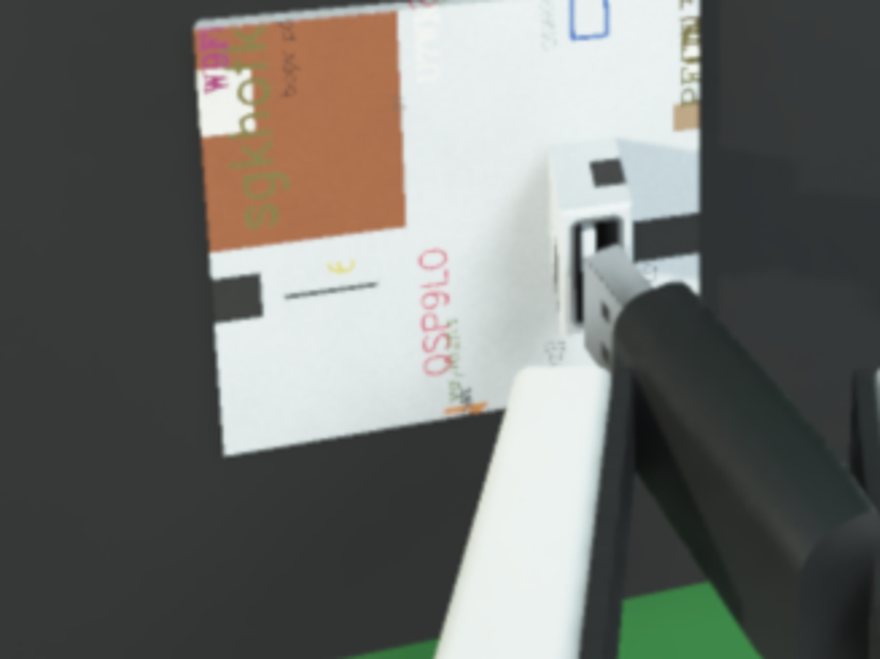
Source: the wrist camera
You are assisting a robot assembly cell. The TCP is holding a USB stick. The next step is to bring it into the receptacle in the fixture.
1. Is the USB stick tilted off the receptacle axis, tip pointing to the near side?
Yes
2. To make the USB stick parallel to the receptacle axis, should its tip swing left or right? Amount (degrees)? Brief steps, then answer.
Tip at (600, 295)
30 mm back along its center line: (742, 481)
If it were straight, that would be at (641, 503)
The difference has a component of 105.8 px right
At about 10.99 px/mm, that's 105.8 / 10.99 = 9.6 mm
Its rear end leans asin(9.6 / 30) = 19° that way, so its tip points left
Final answer: Right, 19 deg
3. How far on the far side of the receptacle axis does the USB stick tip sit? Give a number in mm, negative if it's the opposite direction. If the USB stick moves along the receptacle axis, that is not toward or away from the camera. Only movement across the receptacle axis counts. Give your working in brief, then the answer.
Tip at (600, 295), receptacle at (597, 271)
Gap along the axis ≈ 2.8 mm
Pushed straight in, it lands at (597, 280)
Its miss has a component of 9.2 px to the far side
Scale that way ≈ 7.61 px/mm
Offset = 9.2 / 7.61 = 1.2 mm
Final answer: 1.2
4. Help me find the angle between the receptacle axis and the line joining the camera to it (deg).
35 deg
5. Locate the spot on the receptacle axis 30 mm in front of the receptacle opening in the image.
(636, 468)
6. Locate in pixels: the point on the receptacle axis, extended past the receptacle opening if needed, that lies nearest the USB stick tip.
(600, 285)
